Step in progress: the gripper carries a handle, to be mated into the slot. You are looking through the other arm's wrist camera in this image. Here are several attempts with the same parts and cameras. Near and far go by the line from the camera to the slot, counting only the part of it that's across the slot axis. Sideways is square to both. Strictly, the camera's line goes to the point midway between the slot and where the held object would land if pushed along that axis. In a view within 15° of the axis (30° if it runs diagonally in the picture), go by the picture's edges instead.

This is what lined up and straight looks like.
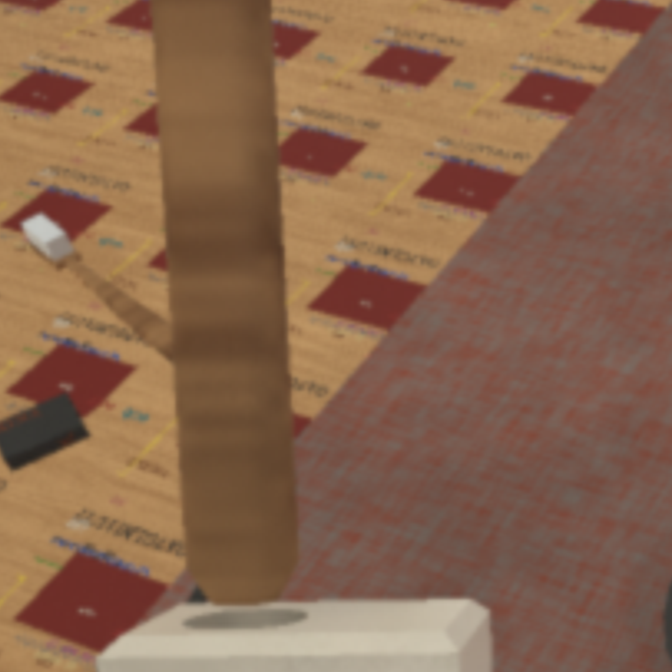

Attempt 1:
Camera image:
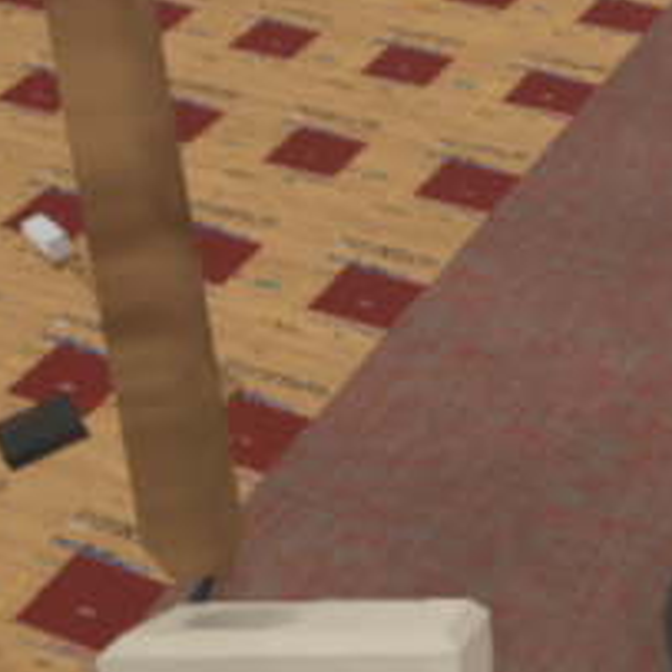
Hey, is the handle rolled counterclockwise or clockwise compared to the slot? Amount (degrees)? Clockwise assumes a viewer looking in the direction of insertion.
clockwise, 19 degrees
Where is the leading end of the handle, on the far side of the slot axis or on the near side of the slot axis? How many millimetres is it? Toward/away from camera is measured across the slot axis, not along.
far side, 5.1 mm
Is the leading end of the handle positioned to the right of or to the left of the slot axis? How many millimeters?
left, 4.3 mm
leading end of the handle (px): (200, 574)

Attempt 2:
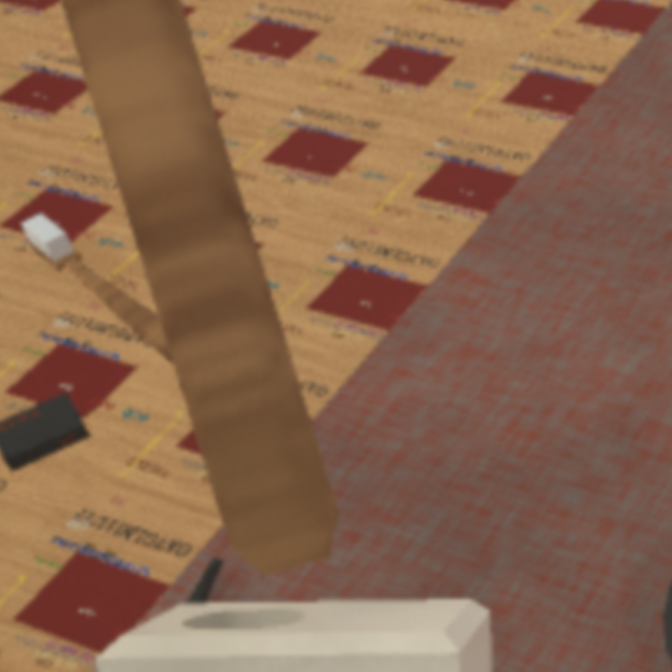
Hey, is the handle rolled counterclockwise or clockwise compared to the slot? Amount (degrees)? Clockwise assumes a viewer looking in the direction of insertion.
counterclockwise, 2 degrees
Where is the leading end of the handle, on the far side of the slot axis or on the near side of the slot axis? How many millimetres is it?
near side, 2.5 mm
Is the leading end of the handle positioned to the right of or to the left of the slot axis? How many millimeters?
right, 5.2 mm
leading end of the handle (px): (296, 566)
